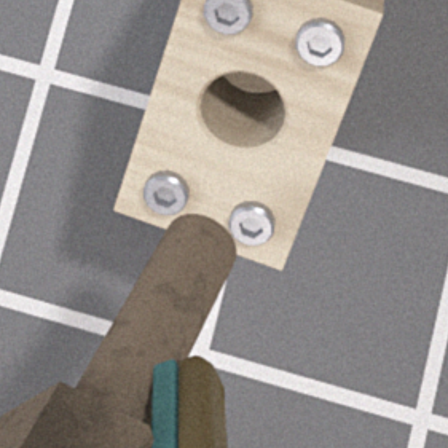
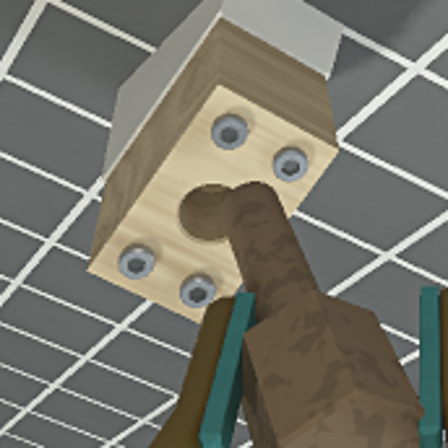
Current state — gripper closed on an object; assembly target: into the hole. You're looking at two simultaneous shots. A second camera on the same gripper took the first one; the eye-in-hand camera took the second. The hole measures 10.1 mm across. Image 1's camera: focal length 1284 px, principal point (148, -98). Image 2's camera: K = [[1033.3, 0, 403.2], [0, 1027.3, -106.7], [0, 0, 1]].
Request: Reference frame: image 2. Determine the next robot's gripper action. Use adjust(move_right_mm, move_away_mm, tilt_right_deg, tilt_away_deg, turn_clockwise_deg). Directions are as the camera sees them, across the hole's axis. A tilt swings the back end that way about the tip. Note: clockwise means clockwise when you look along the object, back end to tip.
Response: adjust(-5.6, 8.9, -11, 1, 0)

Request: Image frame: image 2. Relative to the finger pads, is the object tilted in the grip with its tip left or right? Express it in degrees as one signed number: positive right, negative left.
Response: -21
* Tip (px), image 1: (201, 244)
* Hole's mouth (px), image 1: (242, 112)
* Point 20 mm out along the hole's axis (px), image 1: (217, 207)
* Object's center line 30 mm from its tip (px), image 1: (94, 444)
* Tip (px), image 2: (250, 207)
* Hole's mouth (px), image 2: (211, 214)
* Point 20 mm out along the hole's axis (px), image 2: (209, 297)
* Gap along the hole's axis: 12.5 mm
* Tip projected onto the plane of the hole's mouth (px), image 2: (248, 161)
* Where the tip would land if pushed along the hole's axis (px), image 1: (217, 184)

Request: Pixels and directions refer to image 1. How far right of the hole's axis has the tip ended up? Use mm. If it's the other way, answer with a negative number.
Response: -0.7
